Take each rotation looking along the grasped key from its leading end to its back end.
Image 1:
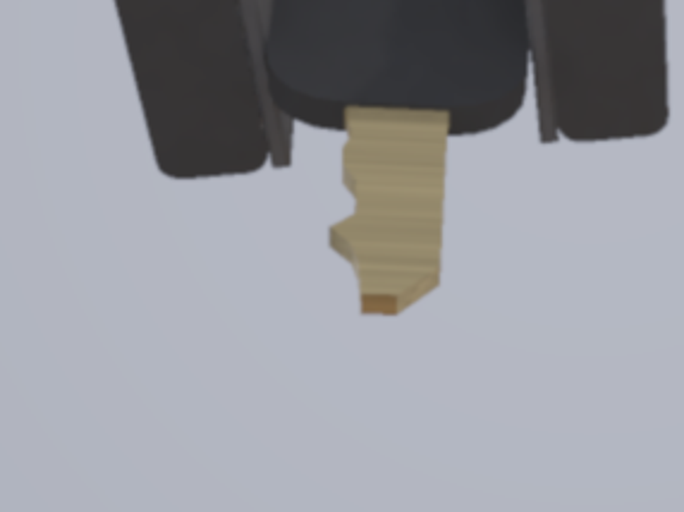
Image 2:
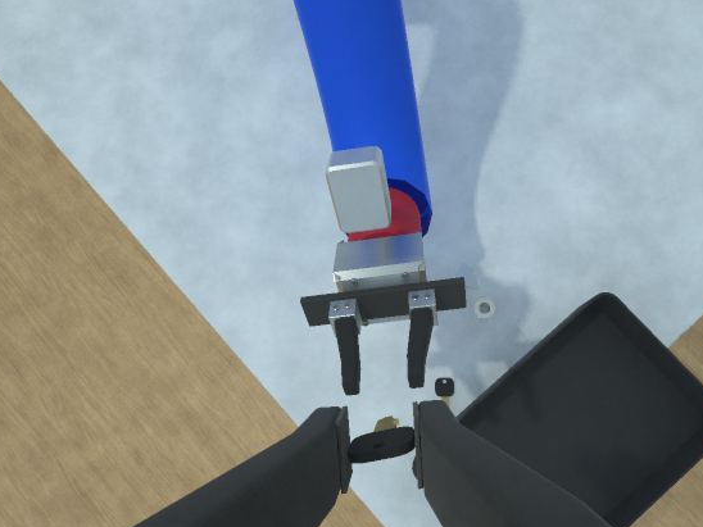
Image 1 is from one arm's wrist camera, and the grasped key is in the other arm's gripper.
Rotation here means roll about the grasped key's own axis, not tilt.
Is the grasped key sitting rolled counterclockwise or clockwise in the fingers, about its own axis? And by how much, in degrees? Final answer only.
8.3° clockwise

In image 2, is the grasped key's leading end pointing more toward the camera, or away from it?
away
